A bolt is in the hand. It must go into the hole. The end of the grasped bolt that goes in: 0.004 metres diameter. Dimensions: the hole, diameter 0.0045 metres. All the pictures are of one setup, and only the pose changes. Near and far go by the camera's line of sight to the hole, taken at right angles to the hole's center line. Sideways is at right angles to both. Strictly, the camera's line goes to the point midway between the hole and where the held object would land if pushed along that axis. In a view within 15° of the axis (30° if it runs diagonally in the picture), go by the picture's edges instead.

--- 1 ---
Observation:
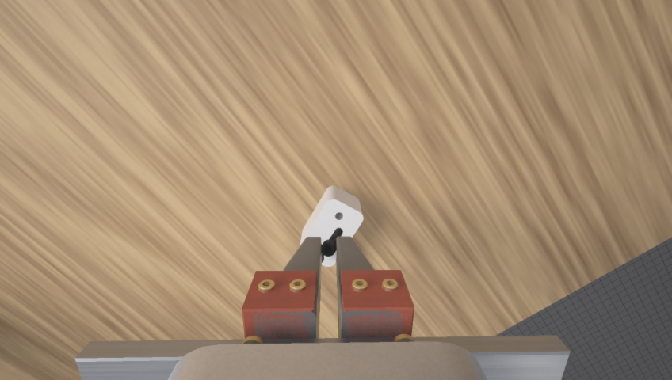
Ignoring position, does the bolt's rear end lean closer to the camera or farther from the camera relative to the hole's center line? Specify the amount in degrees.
13° closer
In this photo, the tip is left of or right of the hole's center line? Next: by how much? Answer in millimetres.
0.7 mm left
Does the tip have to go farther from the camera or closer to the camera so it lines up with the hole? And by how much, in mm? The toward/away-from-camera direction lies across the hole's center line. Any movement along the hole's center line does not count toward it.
1.4 mm farther
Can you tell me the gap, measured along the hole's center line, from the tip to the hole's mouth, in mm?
21.2

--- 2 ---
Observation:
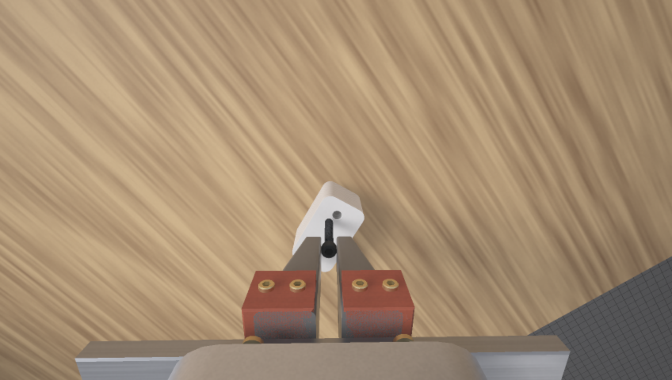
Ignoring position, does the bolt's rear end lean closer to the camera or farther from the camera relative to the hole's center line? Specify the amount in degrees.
0°
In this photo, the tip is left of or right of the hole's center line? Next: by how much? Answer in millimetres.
4.1 mm left
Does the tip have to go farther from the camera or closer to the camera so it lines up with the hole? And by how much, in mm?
2.3 mm closer
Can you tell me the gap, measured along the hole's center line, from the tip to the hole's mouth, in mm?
2.3

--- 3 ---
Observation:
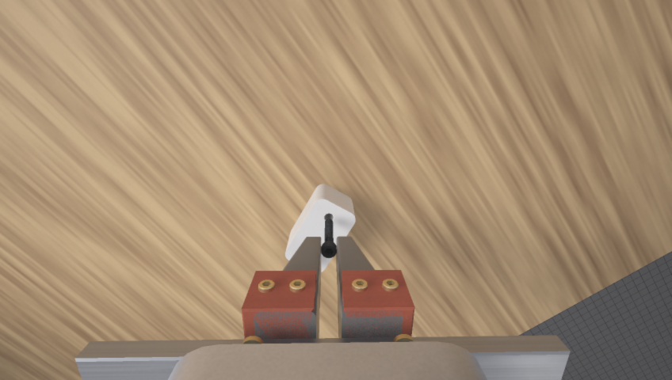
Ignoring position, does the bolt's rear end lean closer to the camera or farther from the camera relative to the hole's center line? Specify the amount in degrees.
0°
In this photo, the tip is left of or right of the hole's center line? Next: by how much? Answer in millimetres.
0.0 mm
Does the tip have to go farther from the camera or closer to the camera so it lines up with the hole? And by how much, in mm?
0.0 mm
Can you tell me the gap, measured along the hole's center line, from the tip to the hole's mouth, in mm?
4.8

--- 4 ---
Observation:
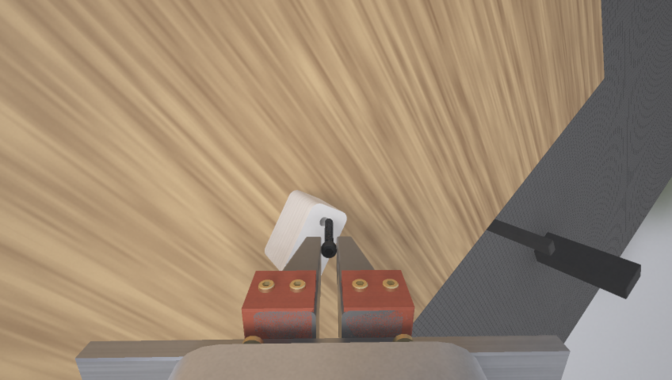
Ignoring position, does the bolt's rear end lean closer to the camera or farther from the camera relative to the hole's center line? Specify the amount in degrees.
24° closer
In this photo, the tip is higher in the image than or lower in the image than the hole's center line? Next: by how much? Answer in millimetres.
1.2 mm higher
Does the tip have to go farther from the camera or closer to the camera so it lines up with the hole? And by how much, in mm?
1.3 mm closer
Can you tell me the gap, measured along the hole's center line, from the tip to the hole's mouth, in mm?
1.6

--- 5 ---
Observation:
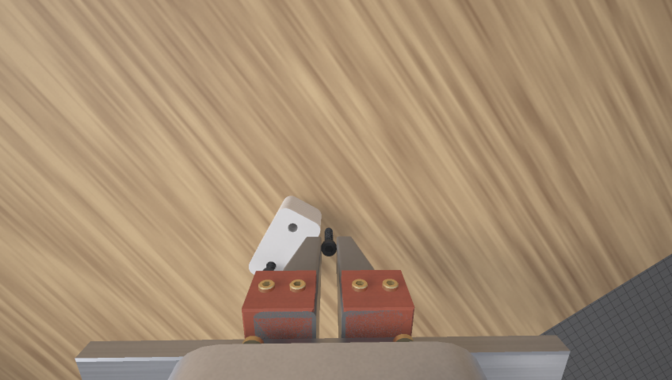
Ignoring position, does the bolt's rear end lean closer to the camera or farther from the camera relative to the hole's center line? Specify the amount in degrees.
6° closer
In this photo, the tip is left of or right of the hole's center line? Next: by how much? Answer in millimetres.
17.3 mm right
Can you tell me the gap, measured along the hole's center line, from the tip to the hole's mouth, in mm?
0.3

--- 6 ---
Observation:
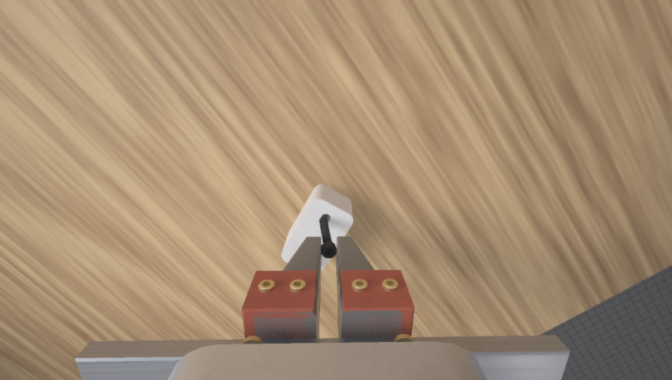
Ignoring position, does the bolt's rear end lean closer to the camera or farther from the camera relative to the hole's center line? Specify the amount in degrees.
2° farther
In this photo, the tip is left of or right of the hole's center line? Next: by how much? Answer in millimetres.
1.2 mm left
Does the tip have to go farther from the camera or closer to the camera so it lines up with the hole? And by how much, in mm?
0.2 mm closer
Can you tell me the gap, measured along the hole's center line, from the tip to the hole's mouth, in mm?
1.8

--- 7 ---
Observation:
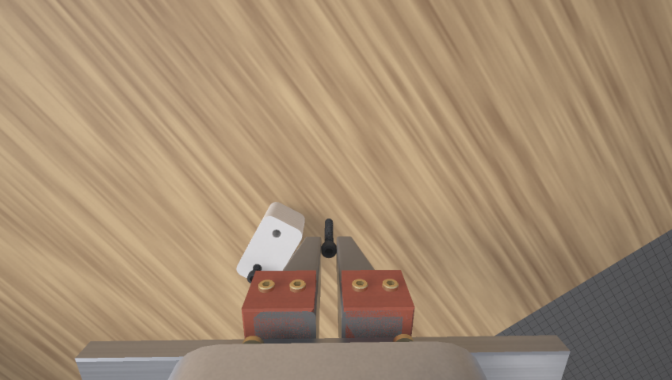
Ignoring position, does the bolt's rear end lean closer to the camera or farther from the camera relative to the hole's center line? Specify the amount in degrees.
3° farther
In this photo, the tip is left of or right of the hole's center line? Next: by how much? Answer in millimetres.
24.5 mm right
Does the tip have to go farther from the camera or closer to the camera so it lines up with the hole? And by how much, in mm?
16.7 mm farther
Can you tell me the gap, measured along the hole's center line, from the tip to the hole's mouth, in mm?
12.7

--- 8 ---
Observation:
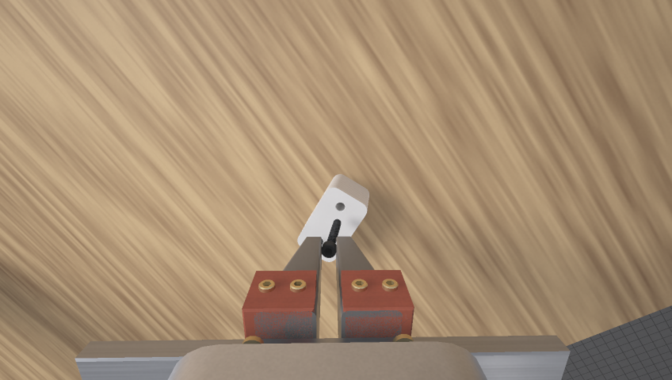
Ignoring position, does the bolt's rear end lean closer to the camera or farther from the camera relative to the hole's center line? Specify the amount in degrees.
1° closer
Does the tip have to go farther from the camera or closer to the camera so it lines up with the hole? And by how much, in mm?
5.2 mm closer
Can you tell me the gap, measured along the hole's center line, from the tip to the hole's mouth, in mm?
7.0
